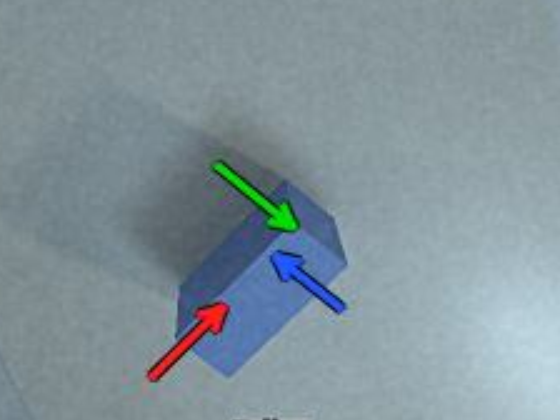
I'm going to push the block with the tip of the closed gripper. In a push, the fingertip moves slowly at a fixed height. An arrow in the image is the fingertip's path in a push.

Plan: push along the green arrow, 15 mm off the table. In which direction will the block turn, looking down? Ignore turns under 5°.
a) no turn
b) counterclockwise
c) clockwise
c
